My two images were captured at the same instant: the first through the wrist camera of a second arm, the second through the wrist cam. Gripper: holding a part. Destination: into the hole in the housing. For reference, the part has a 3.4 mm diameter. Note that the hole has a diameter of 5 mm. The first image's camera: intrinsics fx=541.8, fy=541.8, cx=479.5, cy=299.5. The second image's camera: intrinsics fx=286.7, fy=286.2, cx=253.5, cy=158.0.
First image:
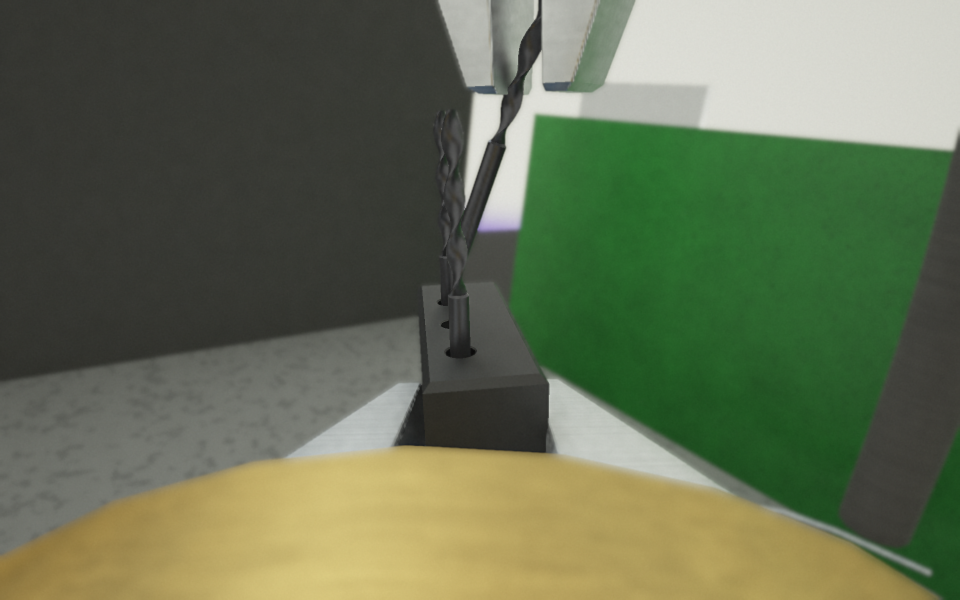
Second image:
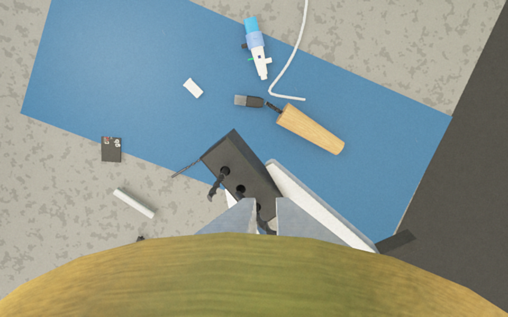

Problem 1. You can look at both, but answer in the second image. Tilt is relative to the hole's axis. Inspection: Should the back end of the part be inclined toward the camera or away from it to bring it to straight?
The back end should be inclined 10° away from the camera.

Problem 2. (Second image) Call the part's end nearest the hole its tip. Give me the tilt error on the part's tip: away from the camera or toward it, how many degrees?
Away from the camera, 10°

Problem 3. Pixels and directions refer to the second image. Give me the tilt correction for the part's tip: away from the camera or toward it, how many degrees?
Toward the camera, 10°

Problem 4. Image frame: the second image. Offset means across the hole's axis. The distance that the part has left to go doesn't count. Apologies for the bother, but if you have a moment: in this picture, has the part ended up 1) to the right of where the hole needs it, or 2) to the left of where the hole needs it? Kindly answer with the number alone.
2

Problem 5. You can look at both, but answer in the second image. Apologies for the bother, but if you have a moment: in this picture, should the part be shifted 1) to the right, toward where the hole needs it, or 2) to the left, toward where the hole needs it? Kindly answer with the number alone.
1

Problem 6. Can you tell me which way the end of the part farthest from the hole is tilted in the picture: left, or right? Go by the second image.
Right

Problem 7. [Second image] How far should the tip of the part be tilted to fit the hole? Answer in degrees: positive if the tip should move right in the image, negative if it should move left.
+19°

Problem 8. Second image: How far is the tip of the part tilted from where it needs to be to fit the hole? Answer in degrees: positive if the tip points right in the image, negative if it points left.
-19°

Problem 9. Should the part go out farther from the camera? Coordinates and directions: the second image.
Yes

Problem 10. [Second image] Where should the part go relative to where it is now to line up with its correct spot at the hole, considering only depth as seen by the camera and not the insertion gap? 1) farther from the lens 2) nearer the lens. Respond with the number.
1

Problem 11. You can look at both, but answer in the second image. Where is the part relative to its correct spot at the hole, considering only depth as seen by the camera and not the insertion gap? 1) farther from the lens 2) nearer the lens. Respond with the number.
2
